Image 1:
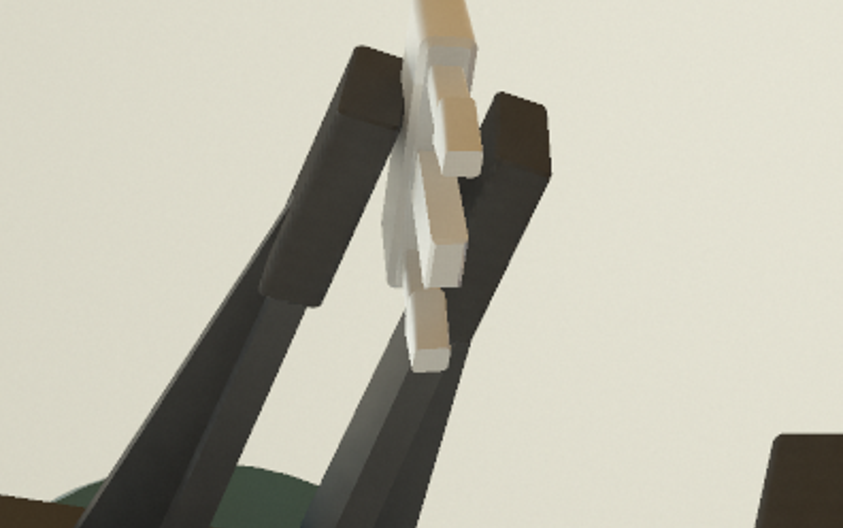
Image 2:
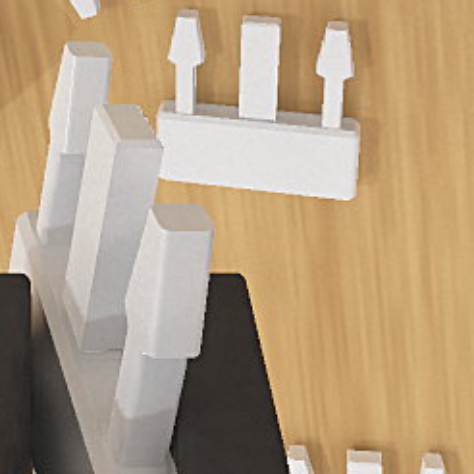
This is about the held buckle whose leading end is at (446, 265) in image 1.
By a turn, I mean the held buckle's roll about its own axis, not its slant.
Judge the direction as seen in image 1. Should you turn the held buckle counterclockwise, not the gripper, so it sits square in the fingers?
no
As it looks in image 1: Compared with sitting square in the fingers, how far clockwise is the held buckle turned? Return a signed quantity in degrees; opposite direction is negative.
-14
